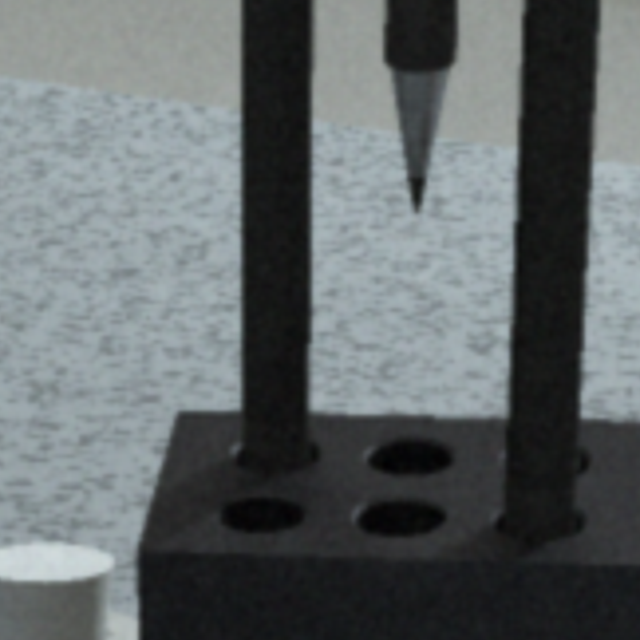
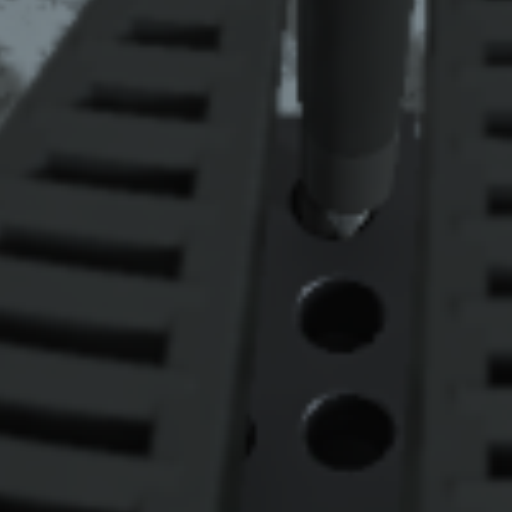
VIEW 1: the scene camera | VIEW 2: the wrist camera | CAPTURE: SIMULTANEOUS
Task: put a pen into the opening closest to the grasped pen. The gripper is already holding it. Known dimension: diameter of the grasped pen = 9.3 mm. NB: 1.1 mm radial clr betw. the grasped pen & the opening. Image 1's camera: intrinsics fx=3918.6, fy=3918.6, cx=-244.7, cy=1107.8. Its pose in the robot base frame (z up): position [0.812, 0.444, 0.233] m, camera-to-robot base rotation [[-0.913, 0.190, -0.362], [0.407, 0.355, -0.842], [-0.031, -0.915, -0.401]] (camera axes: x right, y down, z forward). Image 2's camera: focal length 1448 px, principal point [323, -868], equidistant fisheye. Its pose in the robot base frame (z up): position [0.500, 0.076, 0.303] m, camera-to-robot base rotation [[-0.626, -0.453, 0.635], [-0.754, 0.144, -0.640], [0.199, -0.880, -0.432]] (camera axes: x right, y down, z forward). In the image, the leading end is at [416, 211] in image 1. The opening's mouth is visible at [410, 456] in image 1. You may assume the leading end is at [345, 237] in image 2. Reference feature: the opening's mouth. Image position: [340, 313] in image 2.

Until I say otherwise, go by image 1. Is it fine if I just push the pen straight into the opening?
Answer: Yes. It's lined up and straight, so slide it straight in.

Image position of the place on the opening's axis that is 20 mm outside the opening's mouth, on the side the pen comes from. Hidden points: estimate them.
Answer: [413, 318]

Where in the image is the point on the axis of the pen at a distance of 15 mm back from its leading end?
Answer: [419, 100]

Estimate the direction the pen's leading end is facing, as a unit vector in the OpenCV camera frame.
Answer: [0.07, 0.82, 0.57]

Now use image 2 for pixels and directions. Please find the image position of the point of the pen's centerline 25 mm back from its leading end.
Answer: [349, 162]

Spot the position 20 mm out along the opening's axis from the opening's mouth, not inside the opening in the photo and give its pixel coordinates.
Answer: [342, 272]

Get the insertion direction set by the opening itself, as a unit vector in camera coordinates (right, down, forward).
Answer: [0.00, 0.89, 0.45]

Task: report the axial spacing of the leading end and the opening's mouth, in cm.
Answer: 3.50

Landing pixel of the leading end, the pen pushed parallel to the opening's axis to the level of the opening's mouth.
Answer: [341, 314]

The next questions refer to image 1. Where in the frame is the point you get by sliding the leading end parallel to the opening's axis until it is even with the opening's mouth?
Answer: [410, 456]
